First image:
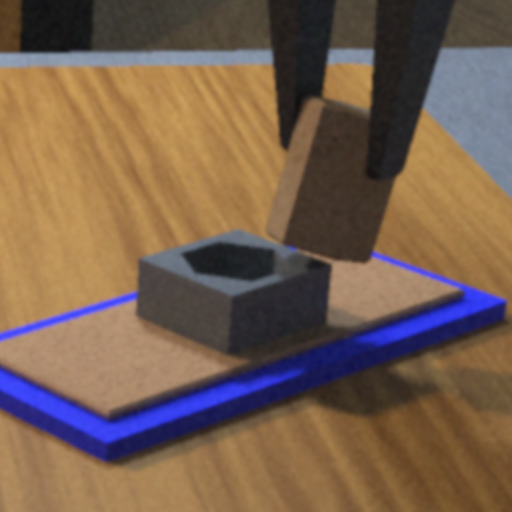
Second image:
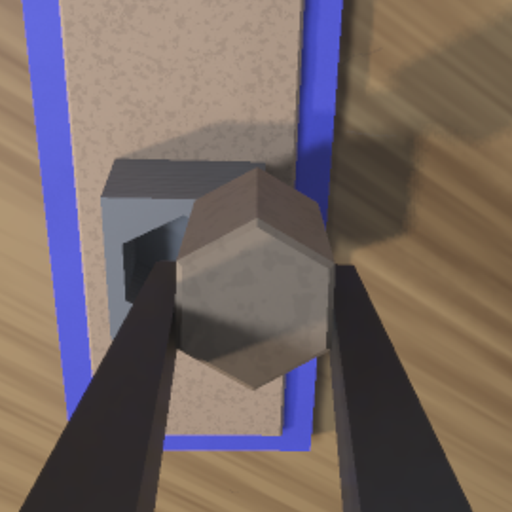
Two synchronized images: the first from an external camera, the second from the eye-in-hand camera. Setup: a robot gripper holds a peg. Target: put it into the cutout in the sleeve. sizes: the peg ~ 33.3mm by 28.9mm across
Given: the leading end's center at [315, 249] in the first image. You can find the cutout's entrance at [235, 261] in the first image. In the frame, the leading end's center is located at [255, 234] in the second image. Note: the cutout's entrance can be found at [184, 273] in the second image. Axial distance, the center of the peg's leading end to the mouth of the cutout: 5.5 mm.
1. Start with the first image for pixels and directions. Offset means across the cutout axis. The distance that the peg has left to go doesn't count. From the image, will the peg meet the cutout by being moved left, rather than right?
Yes

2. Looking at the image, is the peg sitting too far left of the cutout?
No

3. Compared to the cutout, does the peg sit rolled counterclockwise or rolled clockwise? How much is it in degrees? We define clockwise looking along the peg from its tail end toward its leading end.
0 deg

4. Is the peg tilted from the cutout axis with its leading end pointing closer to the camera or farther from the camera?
Closer

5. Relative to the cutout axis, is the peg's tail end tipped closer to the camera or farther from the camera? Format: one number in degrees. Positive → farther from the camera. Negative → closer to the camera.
13

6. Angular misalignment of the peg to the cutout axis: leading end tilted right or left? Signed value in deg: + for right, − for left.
-11

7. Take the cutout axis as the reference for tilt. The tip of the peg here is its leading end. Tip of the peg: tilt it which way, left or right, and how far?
11° to the right
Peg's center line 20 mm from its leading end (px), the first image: [335, 185]
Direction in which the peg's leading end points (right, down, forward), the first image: [-0.24, 0.94, 0.25]
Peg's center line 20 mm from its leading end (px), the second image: [255, 263]
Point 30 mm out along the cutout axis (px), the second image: [170, 359]
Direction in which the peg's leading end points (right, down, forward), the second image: [-0.05, -0.14, 0.99]
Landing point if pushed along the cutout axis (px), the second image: [255, 221]
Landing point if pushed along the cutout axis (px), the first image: [314, 266]
